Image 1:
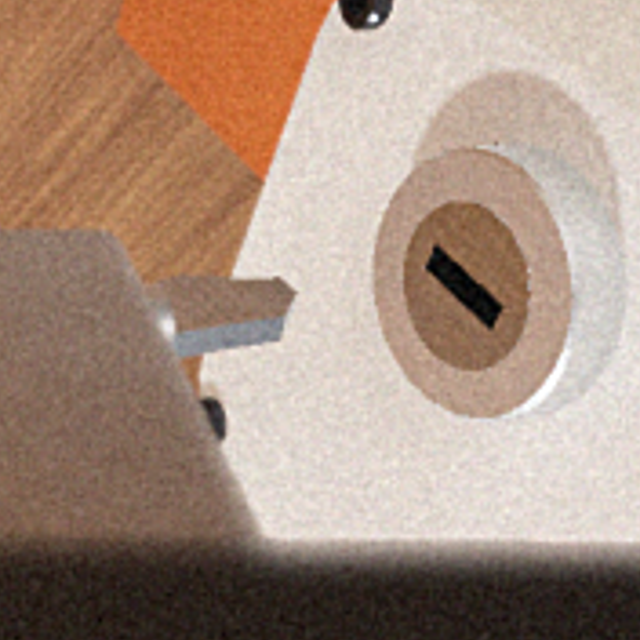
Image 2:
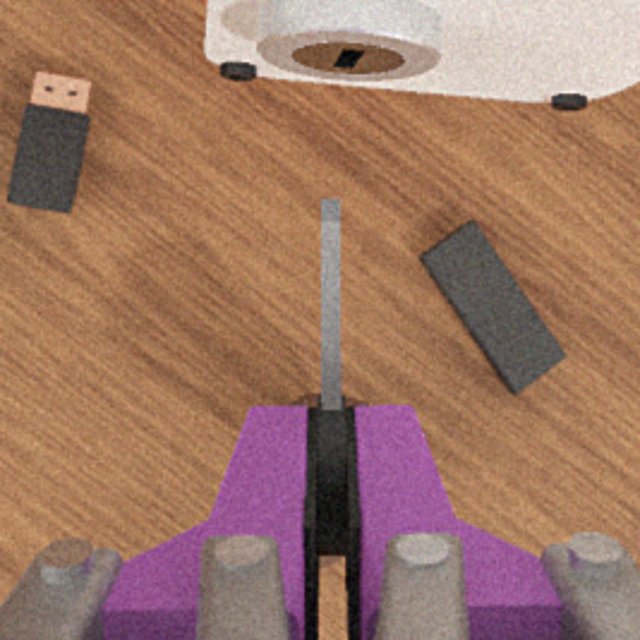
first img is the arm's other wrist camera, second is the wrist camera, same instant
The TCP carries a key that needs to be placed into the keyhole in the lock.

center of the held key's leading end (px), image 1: (286, 296)
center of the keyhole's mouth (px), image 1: (463, 286)
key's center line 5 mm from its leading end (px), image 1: (231, 305)
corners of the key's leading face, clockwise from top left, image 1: (280, 276), (297, 292), (292, 317), (275, 301)
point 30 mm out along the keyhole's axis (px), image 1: (161, 325)
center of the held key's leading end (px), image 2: (330, 199)
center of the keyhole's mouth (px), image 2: (348, 58)
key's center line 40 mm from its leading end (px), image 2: (332, 521)
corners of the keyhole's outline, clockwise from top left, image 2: (343, 47), (365, 50), (352, 68), (332, 66)
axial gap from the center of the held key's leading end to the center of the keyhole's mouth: 0.019 m
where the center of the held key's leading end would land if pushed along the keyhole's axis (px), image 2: (338, 57)
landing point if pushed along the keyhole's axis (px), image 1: (469, 273)
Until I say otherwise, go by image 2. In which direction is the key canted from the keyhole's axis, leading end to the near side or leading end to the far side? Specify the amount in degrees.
near side, 3°
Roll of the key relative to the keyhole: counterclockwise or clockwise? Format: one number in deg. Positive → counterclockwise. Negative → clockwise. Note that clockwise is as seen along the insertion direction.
9
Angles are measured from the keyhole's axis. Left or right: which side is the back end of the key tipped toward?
Right
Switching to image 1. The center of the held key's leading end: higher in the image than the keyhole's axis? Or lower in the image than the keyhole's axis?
higher
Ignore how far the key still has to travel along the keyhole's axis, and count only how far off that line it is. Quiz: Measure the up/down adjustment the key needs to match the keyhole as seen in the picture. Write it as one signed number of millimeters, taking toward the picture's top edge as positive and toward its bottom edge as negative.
-1 mm
